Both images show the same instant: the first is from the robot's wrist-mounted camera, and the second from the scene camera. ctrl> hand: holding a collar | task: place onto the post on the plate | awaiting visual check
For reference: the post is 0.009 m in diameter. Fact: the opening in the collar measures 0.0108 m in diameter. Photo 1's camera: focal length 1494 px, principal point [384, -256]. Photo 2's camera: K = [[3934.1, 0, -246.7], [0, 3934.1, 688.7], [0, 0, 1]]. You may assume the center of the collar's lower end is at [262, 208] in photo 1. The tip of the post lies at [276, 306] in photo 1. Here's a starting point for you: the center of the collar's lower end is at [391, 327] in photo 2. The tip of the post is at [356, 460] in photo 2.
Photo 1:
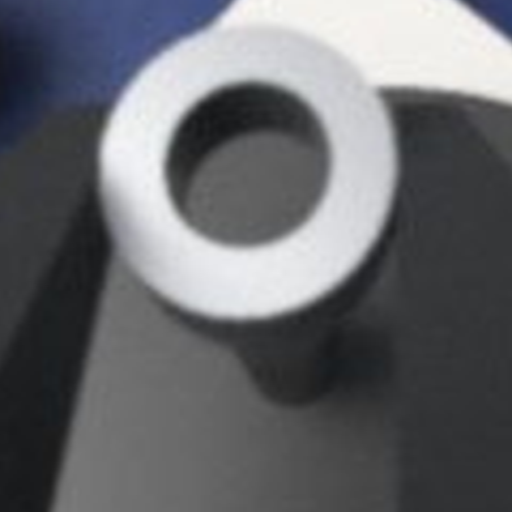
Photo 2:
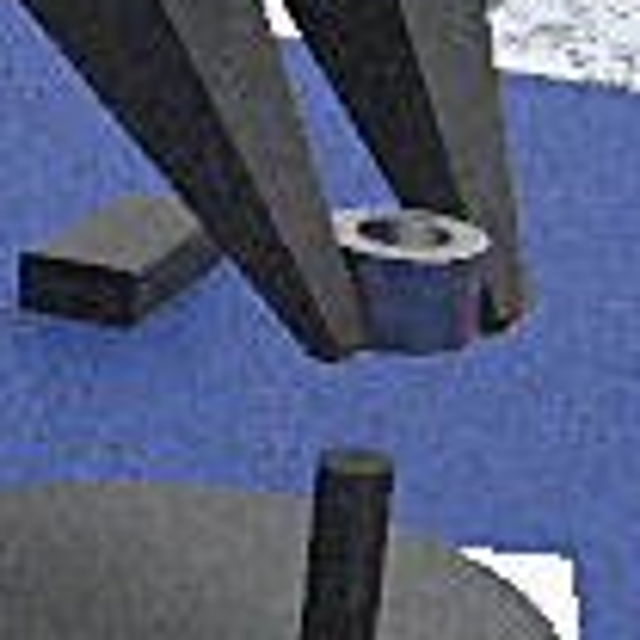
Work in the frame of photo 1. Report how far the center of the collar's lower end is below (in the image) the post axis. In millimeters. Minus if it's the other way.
-3.6

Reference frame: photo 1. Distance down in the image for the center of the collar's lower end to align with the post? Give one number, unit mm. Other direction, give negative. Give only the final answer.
+3.6

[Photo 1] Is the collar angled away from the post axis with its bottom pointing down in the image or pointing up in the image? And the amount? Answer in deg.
down, 2 degrees
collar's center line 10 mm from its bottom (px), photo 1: [249, 167]
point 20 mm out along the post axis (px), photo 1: [257, 253]
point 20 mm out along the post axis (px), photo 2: [373, 293]
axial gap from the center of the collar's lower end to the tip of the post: 17.1 mm
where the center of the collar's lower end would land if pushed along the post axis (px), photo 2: [376, 470]
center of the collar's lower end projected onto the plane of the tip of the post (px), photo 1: [277, 259]
